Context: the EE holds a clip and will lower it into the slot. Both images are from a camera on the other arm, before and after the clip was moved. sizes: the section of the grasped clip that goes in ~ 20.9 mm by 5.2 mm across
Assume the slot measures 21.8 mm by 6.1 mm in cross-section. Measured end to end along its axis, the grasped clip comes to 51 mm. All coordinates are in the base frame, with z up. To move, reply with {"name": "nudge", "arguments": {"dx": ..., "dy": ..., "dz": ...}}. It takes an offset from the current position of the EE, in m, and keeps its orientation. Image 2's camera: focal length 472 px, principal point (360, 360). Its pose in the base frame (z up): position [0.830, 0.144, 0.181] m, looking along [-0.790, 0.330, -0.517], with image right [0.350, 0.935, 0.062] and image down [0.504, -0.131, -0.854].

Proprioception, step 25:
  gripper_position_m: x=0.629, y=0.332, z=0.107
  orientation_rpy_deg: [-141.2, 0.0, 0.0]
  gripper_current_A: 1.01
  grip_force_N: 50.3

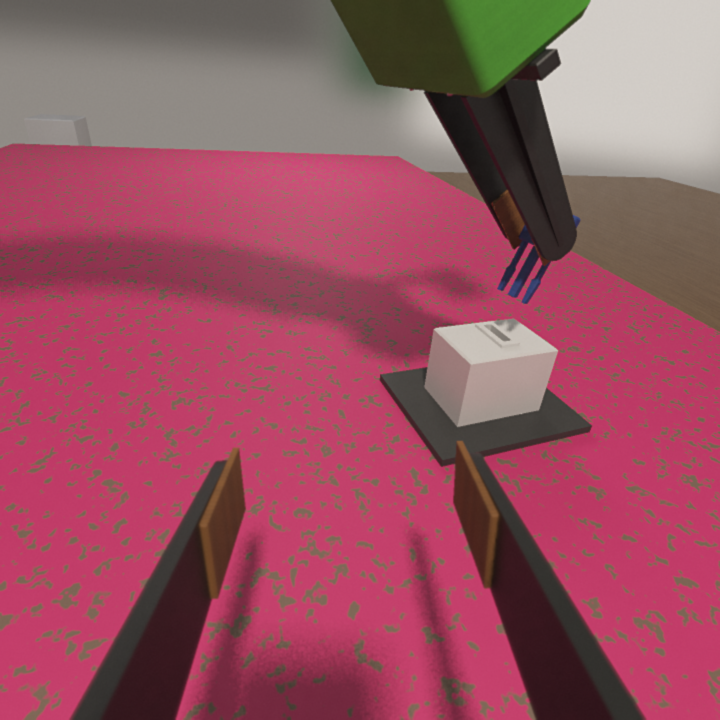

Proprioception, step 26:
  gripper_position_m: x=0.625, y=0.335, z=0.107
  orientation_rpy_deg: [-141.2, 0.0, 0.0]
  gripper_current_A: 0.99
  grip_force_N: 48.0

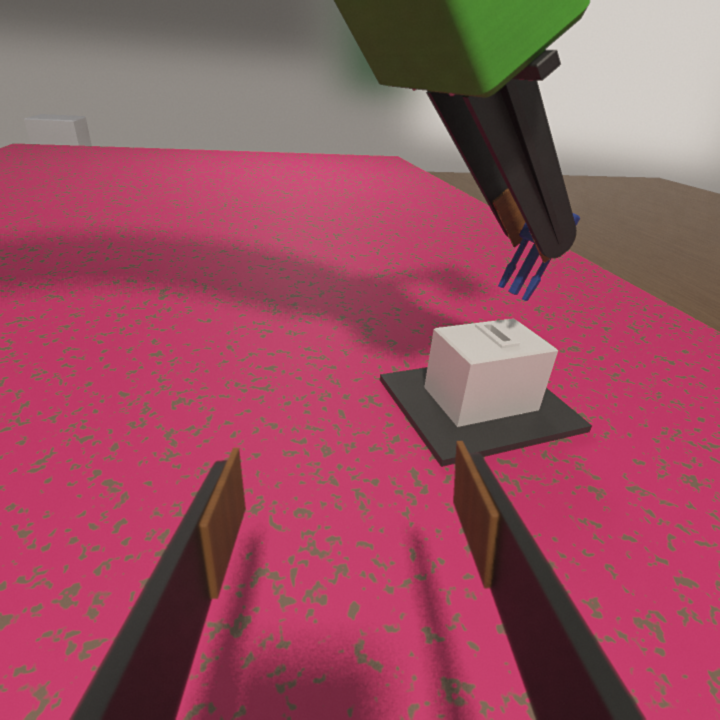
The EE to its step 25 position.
{"name": "nudge", "arguments": {"dx": 0.004, "dy": -0.003, "dz": 0.000}}

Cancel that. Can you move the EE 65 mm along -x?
{"name": "nudge", "arguments": {"dx": -0.065, "dy": 0.000, "dz": 0.000}}
